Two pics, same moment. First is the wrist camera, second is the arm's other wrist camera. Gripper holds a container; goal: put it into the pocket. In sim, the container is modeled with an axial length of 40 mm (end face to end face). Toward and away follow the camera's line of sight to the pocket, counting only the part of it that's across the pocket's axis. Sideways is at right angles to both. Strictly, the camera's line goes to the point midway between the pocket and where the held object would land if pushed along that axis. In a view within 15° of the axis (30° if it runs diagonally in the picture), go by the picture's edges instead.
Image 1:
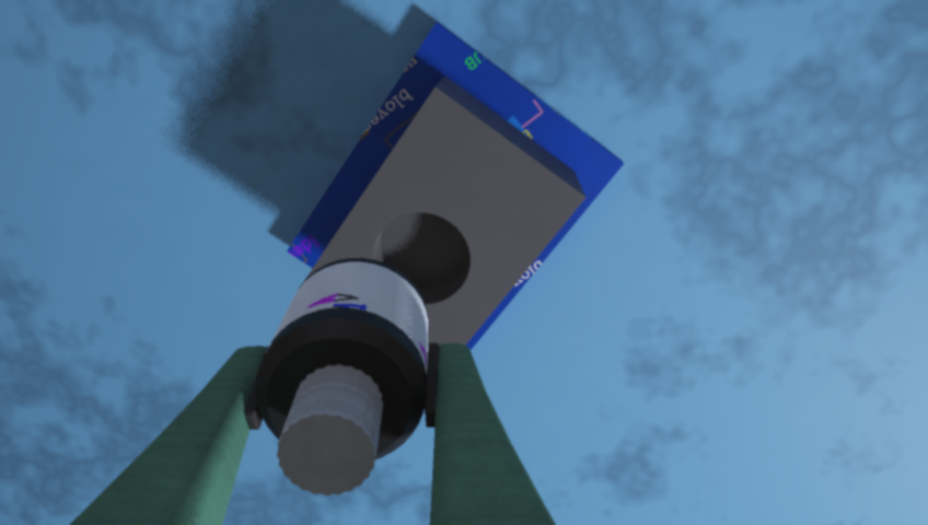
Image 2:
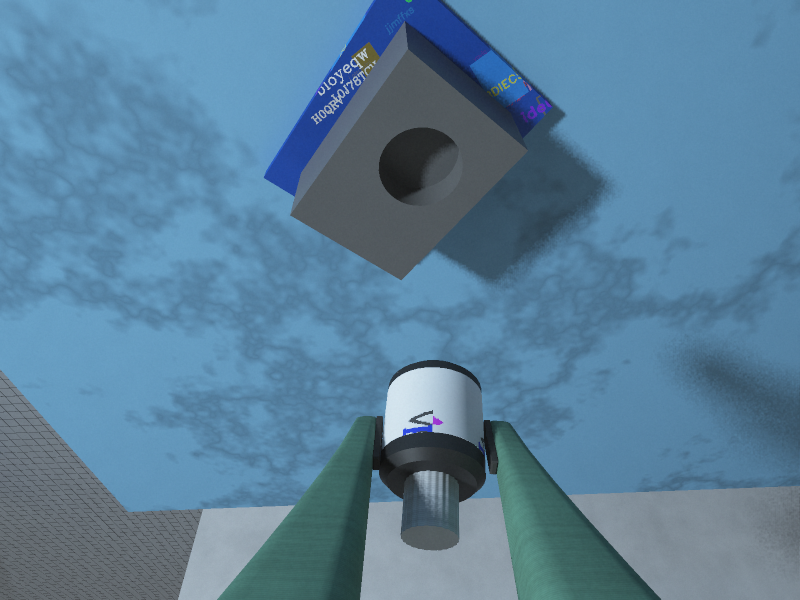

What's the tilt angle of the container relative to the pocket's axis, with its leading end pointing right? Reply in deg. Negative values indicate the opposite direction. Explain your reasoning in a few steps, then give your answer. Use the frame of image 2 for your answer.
Leading end at (434, 385)
30 mm back along its center line: (431, 491)
If it were straight, that would be at (444, 491)
The difference has a component of 13.0 px left
At about 4.51 px/mm, that's 13.0 / 4.51 = 2.9 mm
Its back end leans asin(2.9 / 30) = 6° that way, so its leading end points right
So: 6
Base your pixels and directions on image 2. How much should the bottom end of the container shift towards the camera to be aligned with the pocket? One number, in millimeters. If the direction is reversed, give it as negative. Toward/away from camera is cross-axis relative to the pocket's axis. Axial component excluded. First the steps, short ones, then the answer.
Image 2: leading end at (434, 385), pocket at (420, 168)
Image 1: leading end at (360, 317), pocket at (421, 259)
Let g be the gap along the axis, d the offset away from image 2's camera, and s the offset to the right in image 2
s ≈ -2.1 mm
In image 2 it looks 55.3 mm out along the axis: 0.45 g + 0.89 d + 0.01 s = 55.3
In image 1 it looks 13.3 mm out along the axis: 0.37 g - 0.83 d + 0.42 s = 13.3
Solving: g = 83.3 mm, d = 20.0 mm
So: 20.0
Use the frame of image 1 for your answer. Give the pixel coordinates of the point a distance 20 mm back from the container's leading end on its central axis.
(346, 372)
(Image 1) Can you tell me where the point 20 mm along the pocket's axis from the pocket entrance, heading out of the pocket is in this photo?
(413, 284)
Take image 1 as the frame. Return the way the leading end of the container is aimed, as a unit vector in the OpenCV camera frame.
[-0.04, -0.35, 0.94]
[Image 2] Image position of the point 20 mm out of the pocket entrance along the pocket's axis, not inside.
(423, 197)
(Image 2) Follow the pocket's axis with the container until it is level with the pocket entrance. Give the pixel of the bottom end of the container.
(419, 216)
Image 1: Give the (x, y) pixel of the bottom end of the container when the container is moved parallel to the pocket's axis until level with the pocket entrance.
(417, 196)
